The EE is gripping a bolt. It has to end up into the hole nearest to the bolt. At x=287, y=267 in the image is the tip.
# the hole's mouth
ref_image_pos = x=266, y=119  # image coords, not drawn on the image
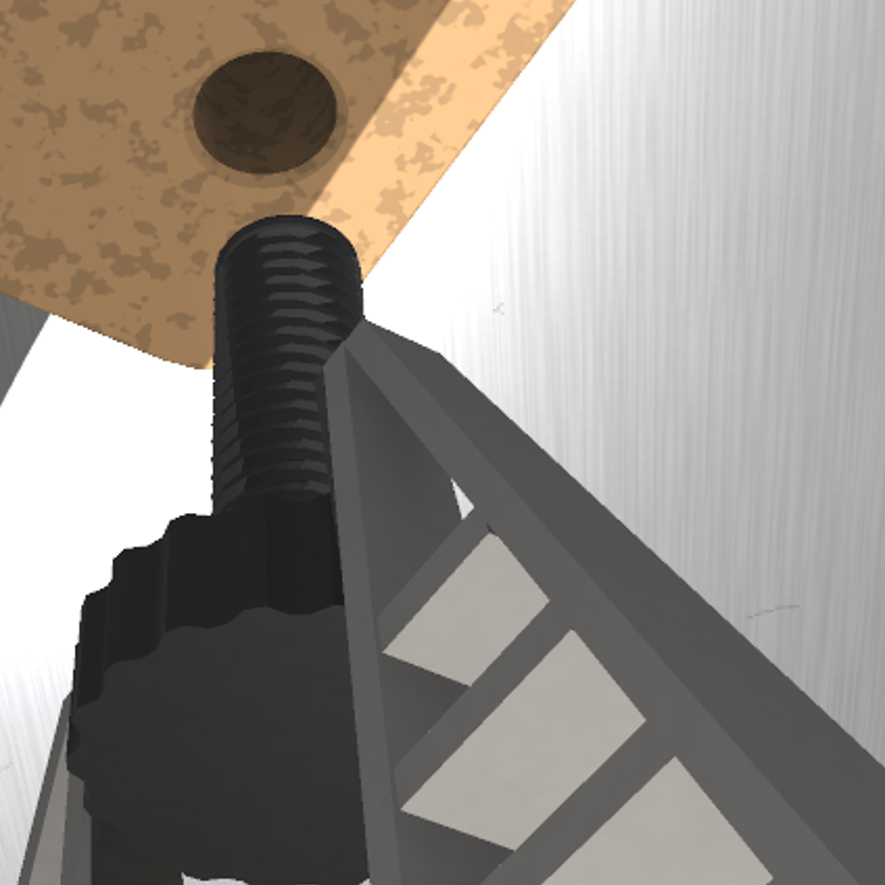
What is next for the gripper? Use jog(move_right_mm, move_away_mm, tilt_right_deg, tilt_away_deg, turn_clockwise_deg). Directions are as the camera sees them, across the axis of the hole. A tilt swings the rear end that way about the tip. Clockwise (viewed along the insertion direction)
jog(-0.1, 0.4, 4, -4, 0)
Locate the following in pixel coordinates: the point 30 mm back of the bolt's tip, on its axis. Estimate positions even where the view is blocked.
x=302, y=746
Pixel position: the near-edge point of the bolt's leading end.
x=280, y=212
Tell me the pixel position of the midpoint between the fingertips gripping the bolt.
x=240, y=537
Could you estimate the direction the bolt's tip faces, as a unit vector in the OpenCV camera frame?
[-0.01, -0.59, 0.81]
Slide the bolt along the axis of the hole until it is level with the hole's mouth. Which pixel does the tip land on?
x=266, y=114
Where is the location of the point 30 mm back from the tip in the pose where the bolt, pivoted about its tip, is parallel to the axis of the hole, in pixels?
x=348, y=711
